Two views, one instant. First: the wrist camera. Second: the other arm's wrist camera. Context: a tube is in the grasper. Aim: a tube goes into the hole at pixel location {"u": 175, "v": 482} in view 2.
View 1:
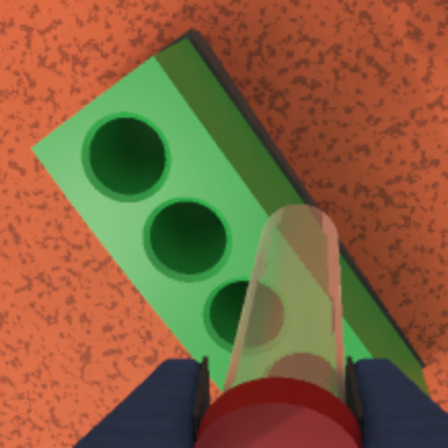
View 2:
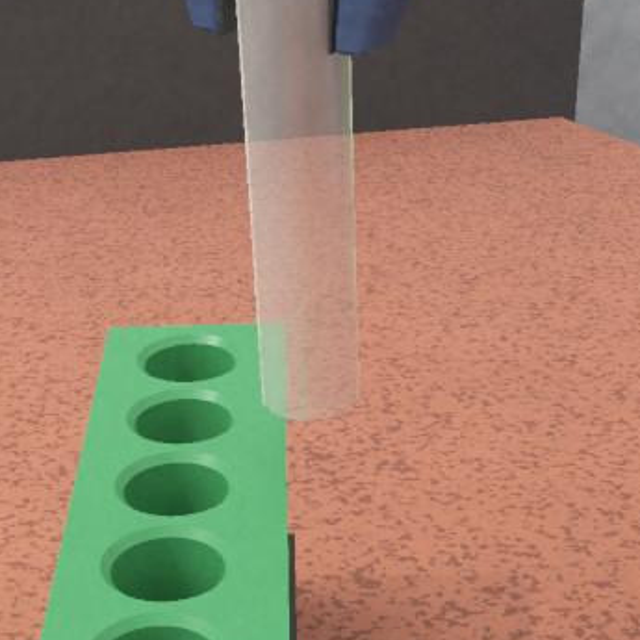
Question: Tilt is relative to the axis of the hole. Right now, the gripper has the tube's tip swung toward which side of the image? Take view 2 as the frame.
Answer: Right

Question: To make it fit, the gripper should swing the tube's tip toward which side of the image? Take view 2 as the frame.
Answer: Left

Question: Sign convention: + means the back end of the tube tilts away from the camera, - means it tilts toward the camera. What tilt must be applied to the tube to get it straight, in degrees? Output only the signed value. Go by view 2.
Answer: -2

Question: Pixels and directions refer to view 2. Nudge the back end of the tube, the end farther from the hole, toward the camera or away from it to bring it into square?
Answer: Toward the camera

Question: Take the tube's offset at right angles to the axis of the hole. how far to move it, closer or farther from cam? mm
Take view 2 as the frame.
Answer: closer, 13.5 mm

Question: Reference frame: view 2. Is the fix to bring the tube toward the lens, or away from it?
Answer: Toward the lens, 13.5 mm.

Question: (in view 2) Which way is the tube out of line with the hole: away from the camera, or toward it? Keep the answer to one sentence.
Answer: It is out of line away from the camera.

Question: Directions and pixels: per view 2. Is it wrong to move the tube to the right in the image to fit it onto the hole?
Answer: Yes

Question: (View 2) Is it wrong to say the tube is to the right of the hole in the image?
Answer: No
